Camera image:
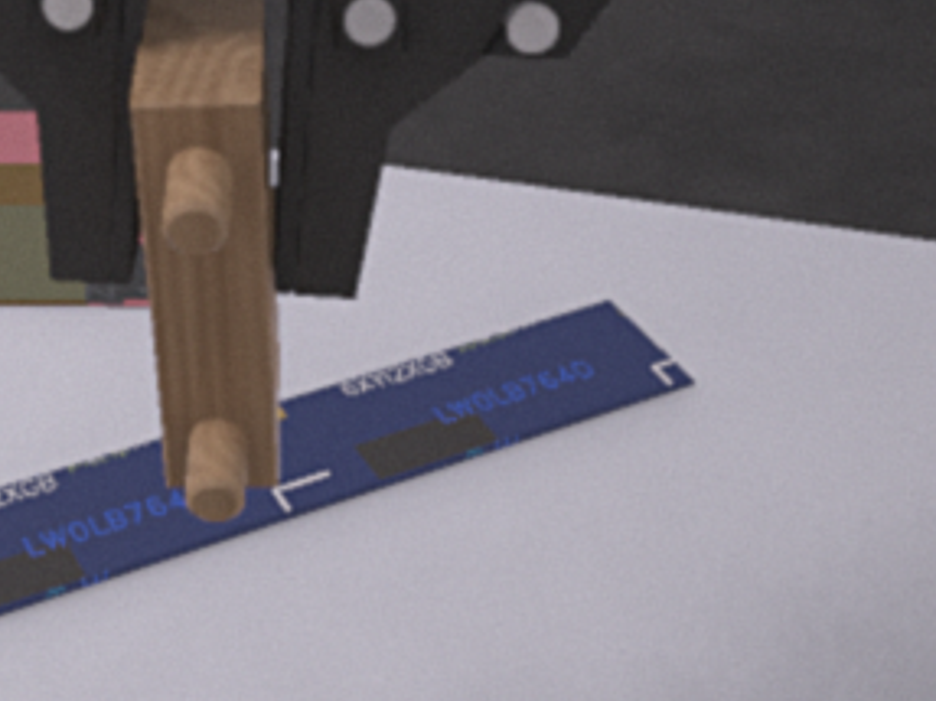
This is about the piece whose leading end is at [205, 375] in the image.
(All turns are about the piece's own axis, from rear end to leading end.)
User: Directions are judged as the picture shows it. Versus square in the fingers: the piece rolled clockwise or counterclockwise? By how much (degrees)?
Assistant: Counterclockwise, 6°
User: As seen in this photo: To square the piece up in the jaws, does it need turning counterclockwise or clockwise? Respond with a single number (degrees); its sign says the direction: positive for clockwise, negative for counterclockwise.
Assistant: 6
